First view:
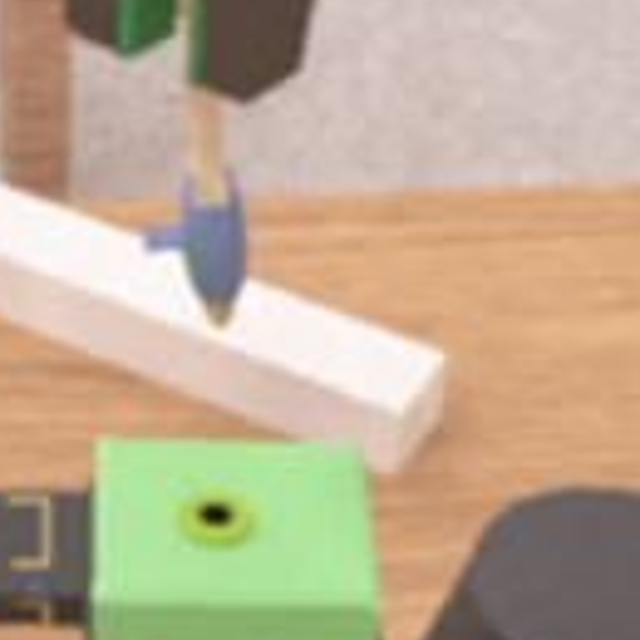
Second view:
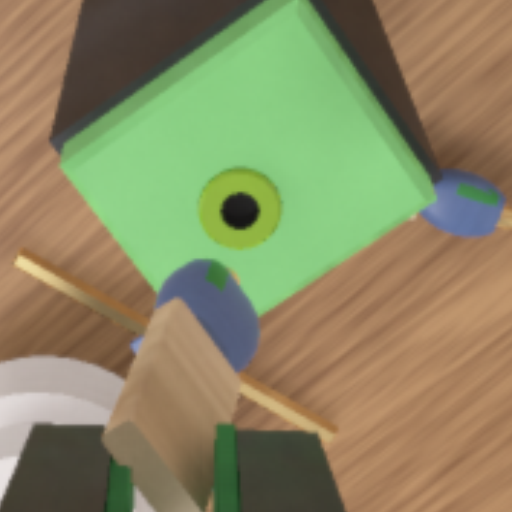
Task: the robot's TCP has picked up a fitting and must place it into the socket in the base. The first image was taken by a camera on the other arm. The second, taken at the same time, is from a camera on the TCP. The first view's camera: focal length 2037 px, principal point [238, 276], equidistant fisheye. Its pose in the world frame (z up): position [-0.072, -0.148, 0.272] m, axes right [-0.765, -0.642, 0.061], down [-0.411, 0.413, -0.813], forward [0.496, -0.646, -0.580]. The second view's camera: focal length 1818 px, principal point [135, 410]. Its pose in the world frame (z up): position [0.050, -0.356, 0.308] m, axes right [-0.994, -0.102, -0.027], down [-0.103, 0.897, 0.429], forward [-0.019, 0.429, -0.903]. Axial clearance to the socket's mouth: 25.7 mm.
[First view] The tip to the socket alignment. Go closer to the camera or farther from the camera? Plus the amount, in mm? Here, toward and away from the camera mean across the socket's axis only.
Closer, 3.0 mm
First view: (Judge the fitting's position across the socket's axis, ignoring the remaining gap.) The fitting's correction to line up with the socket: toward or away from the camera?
Toward
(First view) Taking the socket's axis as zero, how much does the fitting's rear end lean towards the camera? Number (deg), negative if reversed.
-4.1
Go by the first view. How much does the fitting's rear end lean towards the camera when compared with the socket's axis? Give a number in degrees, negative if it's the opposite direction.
-4.1
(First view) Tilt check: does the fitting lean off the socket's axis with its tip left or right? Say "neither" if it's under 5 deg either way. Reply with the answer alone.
Right
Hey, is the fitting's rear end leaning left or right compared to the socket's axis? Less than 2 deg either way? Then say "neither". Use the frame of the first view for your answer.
Left
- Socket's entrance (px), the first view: [216, 514]
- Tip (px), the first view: [220, 324]
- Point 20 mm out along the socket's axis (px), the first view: [226, 381]
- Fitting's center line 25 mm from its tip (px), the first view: [205, 123]
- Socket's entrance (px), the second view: [240, 211]
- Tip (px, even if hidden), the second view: [222, 277]
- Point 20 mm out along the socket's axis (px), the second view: [244, 275]
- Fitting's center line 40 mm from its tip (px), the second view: [160, 457]
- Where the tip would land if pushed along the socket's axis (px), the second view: [219, 194]
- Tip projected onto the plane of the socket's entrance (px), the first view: [208, 497]
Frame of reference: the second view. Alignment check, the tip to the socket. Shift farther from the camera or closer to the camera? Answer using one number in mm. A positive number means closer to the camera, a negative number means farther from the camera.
-2.2
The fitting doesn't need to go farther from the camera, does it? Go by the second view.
Yes, it does.
